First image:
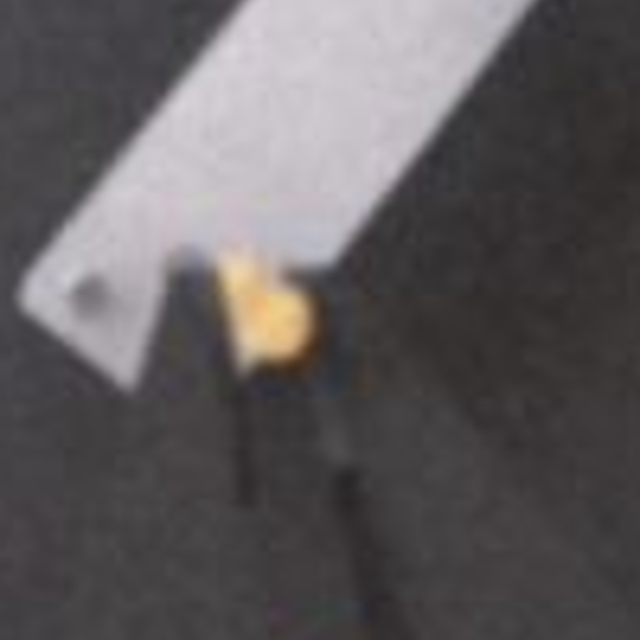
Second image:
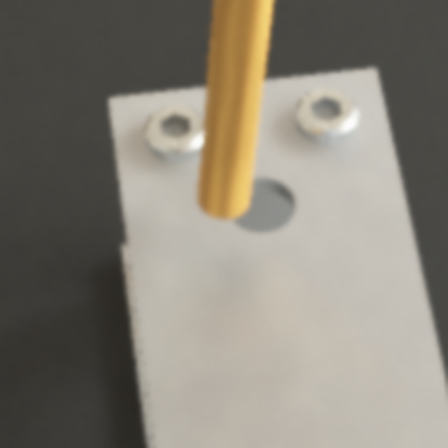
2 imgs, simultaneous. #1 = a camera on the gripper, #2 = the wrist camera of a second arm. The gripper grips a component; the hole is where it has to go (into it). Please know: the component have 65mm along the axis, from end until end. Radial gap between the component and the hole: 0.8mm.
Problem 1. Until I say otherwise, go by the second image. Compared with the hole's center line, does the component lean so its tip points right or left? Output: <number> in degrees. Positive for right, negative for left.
-5
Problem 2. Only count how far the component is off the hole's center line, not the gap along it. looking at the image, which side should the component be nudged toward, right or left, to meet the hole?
right
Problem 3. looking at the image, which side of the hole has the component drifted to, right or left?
left
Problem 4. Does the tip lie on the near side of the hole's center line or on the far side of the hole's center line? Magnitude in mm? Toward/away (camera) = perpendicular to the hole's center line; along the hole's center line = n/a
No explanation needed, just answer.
3.2 mm to the near side
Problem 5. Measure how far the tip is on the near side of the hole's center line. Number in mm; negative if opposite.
+3.2
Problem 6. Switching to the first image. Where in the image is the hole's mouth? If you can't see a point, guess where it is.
(187, 272)
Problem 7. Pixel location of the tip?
(234, 276)
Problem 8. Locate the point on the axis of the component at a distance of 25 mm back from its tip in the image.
(245, 288)
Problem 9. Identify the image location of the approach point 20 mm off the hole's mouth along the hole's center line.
(204, 289)
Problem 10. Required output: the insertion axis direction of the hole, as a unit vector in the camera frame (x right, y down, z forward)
[0.00, -0.03, 1.00]
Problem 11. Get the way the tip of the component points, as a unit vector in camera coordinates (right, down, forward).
[0.08, 0.01, 1.00]
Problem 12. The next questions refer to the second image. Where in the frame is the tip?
(223, 198)
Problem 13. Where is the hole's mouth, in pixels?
(261, 205)
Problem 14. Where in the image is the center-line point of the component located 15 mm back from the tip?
(234, 82)
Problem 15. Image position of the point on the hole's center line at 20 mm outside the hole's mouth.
(259, 56)
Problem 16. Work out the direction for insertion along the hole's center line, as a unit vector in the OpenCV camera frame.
[-0.03, 0.63, 0.77]
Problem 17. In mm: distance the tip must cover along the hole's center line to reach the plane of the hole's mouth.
5.4 mm
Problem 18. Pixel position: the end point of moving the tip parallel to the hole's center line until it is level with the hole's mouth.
(224, 236)
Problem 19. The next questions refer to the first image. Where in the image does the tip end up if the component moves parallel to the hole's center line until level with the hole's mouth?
(229, 272)
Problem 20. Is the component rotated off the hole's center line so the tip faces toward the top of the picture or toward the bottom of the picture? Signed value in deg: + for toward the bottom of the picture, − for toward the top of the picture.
+2
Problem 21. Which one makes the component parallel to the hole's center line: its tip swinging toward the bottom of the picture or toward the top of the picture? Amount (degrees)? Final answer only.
2° up
